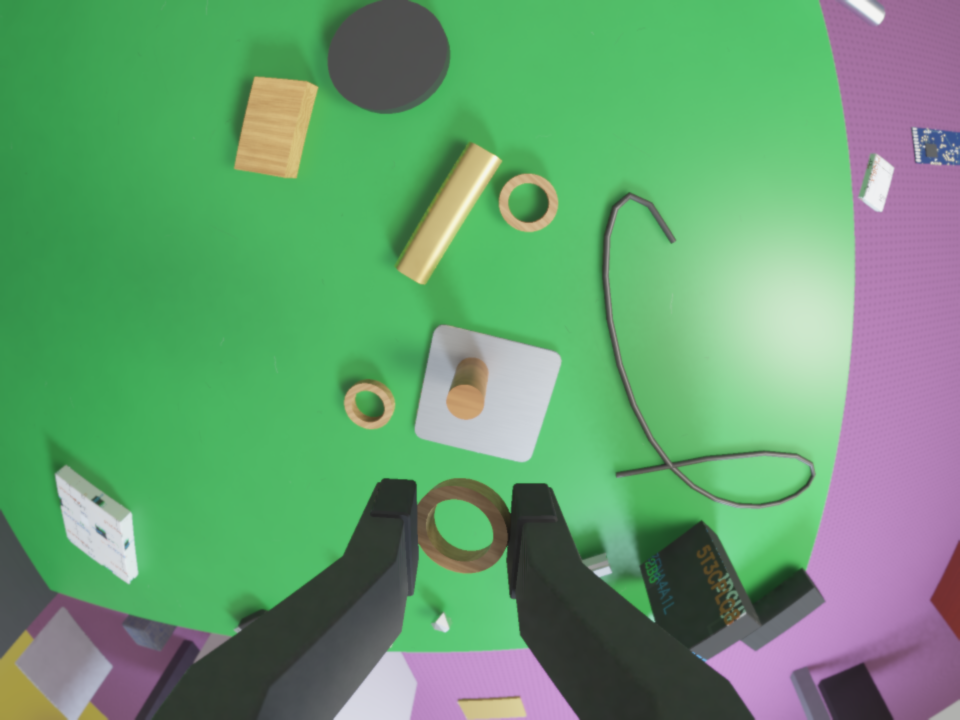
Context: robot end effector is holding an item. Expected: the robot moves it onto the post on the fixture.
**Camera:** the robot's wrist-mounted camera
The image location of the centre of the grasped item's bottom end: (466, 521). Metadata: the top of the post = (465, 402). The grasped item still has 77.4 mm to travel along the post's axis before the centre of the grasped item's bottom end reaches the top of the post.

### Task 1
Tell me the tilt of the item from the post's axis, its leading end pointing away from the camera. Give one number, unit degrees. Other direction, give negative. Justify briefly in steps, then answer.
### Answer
Leading end at (466, 521)
10 mm back along its center line: (453, 538)
If it were straight, that would be at (462, 546)
The difference has a component of 5.3 px closer to the camera
At about 2.95 px/mm, that's 5.3 / 2.95 = 1.8 mm
Its back end leans asin(1.8 / 10) = 10° that way, so its leading end points farther from the camera
Final answer: 10

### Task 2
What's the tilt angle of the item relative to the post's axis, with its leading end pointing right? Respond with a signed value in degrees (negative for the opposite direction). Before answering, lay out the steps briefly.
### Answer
Leading end at (466, 521)
10 mm back along its center line: (453, 538)
If it were straight, that would be at (462, 546)
The difference has a component of 10.0 px left
At about 4.09 px/mm, that's 10.0 / 4.09 = 2.4 mm
Its back end leans asin(2.4 / 10) = 14° that way, so its leading end points right
Final answer: 14

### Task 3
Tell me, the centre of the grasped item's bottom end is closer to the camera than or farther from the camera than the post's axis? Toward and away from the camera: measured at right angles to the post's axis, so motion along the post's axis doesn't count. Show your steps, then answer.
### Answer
Leading end at (466, 521), post at (465, 402)
Gap along the axis ≈ 77.4 mm
Pushed straight on, it lands at (484, 400)
Its miss has a component of 6.0 px closer to the camera
Scale that way ≈ 2.21 px/mm
Offset = 6.0 / 2.21 = 2.7 mm
Final answer: Closer

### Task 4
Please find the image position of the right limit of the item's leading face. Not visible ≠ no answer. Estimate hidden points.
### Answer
(511, 535)

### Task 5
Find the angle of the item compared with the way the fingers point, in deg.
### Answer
20 deg

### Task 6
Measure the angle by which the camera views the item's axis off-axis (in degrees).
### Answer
31 deg

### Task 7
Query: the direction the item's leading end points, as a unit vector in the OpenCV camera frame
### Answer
[0.28, -0.11, 0.96]
